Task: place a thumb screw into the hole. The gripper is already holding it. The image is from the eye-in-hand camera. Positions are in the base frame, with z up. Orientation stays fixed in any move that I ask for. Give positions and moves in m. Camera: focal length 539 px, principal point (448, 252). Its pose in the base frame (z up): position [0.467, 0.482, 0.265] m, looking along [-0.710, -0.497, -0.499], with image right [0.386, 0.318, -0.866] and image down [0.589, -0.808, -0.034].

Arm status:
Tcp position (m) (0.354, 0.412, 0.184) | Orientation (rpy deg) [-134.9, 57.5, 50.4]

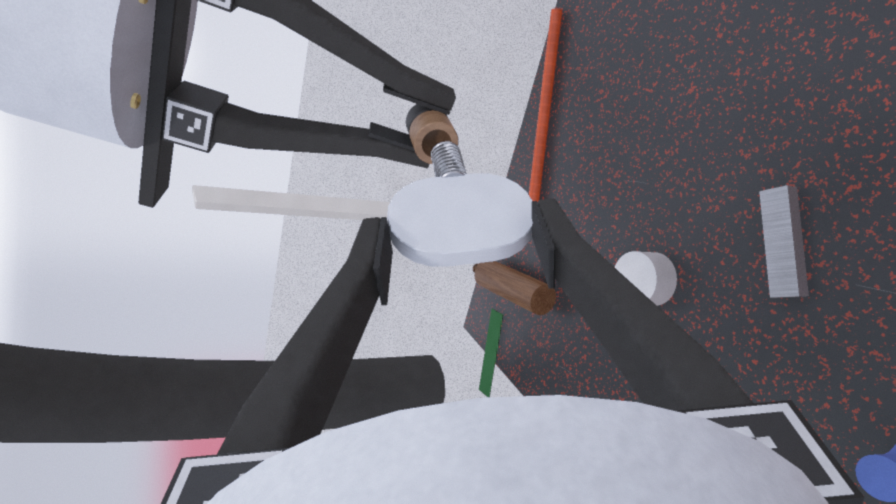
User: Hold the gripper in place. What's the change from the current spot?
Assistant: (0.000, 0.000, 0.000)
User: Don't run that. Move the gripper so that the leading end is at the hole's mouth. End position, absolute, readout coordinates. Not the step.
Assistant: (0.333, 0.406, 0.176)
